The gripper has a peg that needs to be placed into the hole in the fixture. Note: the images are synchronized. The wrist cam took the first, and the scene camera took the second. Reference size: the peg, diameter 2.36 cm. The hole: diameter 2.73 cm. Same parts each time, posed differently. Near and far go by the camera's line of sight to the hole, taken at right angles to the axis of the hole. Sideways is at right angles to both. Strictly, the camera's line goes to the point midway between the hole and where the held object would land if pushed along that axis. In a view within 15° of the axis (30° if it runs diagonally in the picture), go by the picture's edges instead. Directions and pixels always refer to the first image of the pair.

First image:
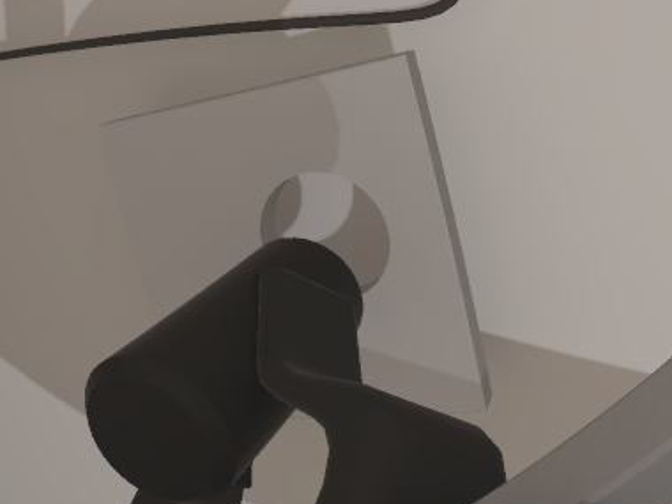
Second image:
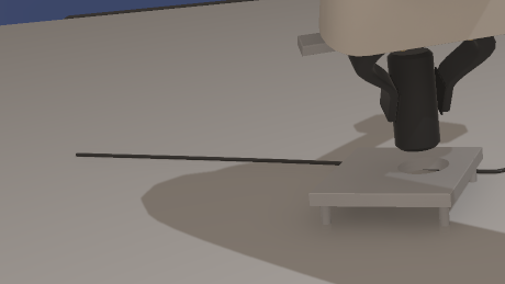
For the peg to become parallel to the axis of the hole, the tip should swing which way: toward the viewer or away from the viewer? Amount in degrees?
0 degrees

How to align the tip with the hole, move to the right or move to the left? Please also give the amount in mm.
5.2 mm left

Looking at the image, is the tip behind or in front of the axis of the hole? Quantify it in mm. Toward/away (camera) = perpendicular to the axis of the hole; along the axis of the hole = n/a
3.4 mm behind

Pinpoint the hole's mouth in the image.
(322, 238)

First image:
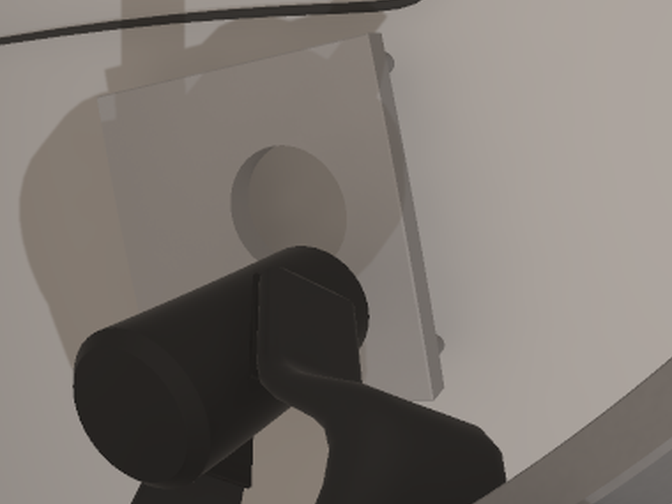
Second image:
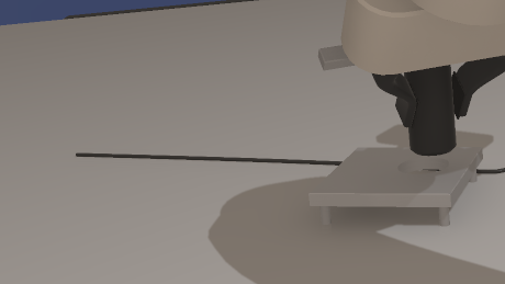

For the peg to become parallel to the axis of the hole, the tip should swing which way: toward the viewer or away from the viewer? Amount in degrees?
1 degree toward

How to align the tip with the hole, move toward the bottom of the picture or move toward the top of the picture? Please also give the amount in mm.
18.5 mm up

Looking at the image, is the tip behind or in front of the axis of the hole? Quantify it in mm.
4.6 mm in front

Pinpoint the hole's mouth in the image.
(285, 211)
